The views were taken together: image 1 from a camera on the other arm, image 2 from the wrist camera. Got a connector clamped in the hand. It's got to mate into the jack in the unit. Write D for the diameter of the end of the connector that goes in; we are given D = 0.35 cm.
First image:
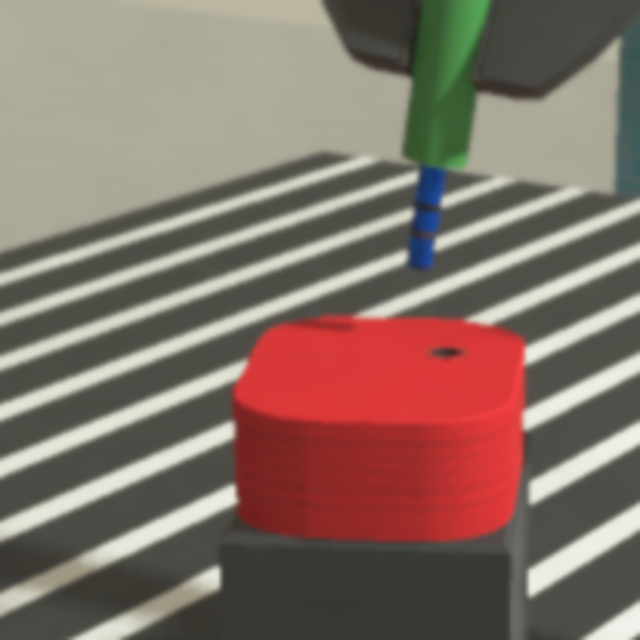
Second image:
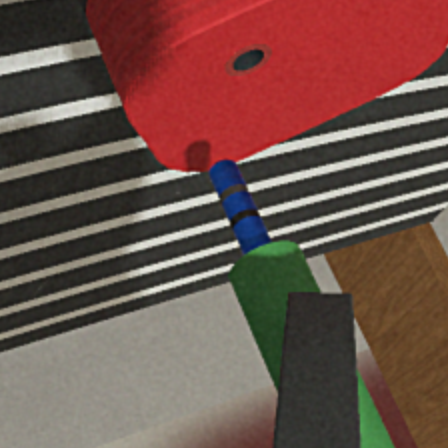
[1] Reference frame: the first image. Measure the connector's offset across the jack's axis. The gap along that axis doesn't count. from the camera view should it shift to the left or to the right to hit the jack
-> to the right
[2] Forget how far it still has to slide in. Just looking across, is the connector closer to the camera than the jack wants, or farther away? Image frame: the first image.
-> farther away
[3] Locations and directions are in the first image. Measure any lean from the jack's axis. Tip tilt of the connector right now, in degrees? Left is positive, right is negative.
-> +8°
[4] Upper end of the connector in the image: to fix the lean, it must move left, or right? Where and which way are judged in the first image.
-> left
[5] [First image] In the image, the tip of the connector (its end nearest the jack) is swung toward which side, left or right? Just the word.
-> left
